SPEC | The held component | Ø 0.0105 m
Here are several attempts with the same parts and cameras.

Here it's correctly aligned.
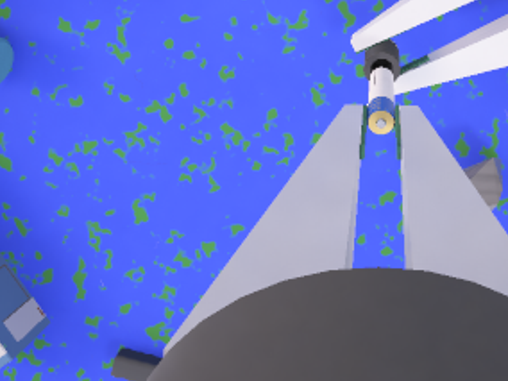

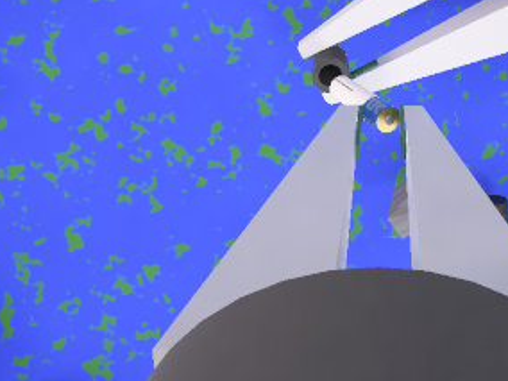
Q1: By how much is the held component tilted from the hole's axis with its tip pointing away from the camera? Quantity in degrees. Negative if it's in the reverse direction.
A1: 3

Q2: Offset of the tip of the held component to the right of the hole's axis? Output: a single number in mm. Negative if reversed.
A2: 4

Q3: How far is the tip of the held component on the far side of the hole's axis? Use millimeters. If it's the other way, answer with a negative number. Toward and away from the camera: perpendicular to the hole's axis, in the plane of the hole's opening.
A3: 1

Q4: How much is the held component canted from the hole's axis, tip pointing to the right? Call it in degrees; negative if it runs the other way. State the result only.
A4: -22
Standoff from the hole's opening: 12 mm

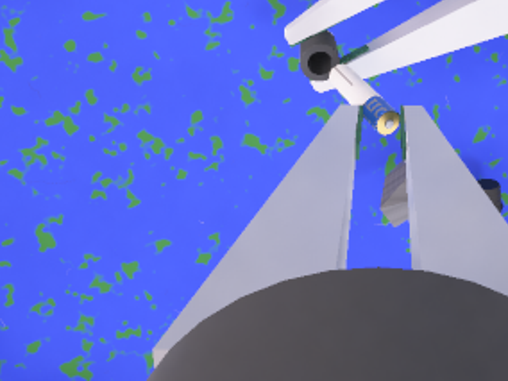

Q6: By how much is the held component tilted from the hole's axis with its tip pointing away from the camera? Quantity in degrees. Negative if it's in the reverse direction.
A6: -6

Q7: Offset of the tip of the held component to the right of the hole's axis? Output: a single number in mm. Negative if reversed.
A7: 8

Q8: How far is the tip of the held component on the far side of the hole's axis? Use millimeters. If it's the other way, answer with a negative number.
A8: 6

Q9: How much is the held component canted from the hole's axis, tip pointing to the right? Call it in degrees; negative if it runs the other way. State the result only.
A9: -18
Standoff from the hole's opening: 2 mm

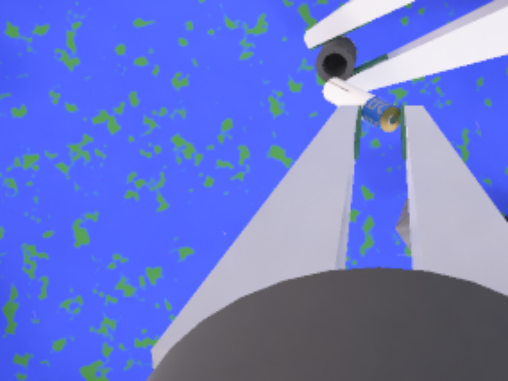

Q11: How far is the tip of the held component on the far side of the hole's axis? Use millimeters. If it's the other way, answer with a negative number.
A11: 10

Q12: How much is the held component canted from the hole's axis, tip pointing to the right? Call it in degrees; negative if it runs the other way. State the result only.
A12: -32

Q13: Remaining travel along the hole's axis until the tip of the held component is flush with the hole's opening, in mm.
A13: Unclear at this size: probably 0 to 10 mm. A closer look would help.

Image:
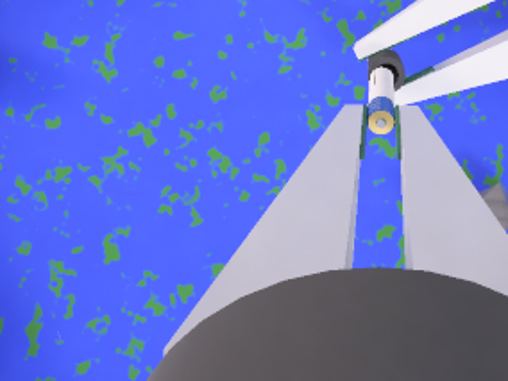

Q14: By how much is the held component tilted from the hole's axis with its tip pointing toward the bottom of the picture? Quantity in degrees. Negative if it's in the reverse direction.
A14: -9

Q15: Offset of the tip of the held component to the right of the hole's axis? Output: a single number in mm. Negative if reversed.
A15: -2

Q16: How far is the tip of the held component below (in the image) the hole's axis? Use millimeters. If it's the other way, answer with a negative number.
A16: 1

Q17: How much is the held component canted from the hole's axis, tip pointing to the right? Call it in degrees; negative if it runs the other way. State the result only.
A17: 2

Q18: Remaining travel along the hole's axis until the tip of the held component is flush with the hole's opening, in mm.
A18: Unclear from nearly end-on: probably 0 to 8 mm. A side view would help.

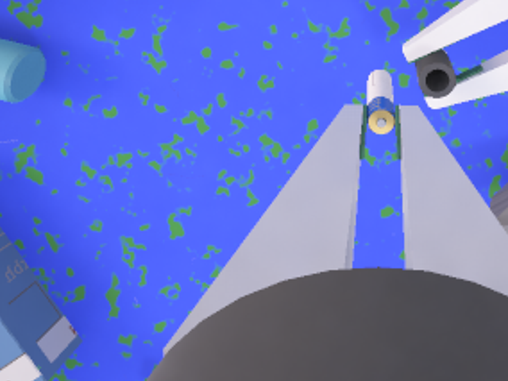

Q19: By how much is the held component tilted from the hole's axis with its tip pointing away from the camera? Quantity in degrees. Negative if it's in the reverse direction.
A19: 1

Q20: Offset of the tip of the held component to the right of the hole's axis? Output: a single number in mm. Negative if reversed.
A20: -26

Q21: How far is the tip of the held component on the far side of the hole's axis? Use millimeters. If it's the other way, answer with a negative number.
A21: -4

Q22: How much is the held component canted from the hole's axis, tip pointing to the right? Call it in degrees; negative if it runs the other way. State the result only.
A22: -1
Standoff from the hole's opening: 1 mm

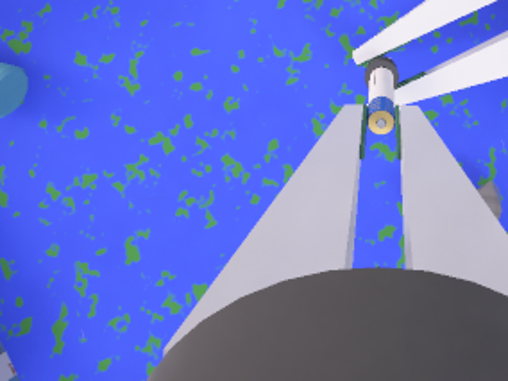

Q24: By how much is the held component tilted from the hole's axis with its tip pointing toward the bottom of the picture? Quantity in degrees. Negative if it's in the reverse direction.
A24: -14

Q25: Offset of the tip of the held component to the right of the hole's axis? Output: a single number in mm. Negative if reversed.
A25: 0

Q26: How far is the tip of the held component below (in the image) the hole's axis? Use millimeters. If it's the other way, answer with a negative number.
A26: -3

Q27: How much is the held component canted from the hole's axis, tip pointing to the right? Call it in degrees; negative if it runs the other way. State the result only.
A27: 1

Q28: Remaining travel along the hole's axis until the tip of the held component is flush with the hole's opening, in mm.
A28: Unclear from nearly end-on: probably 8 to 35 mm. A side view would help.

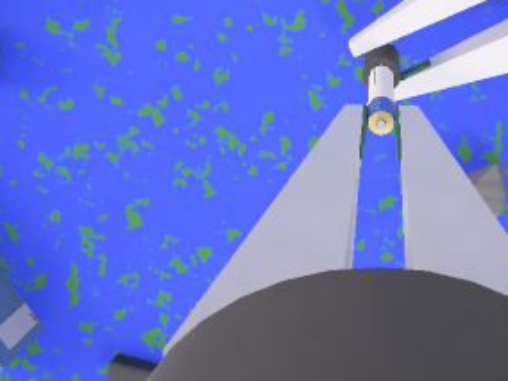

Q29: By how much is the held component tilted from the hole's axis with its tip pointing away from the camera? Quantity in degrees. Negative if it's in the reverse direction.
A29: 0

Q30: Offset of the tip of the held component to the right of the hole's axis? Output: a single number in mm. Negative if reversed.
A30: 0

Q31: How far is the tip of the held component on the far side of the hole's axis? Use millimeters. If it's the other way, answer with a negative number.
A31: 0

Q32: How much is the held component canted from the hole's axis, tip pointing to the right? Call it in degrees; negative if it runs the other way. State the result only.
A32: 0
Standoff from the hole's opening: 0 mm
